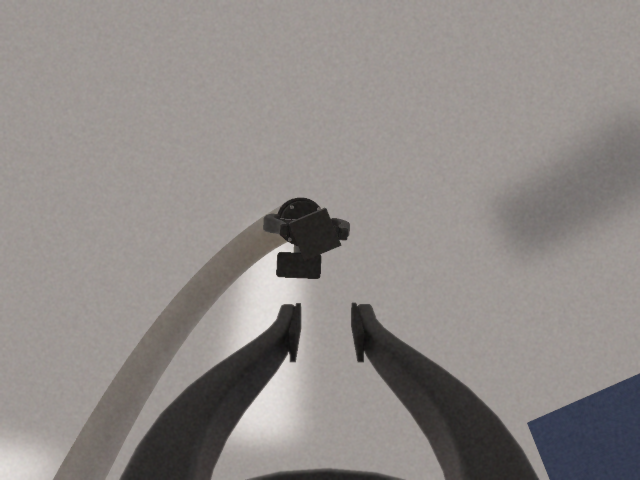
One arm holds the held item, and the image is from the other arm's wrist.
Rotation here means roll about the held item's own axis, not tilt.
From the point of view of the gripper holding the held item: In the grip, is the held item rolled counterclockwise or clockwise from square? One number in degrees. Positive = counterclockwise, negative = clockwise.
-27
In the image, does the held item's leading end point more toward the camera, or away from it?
toward
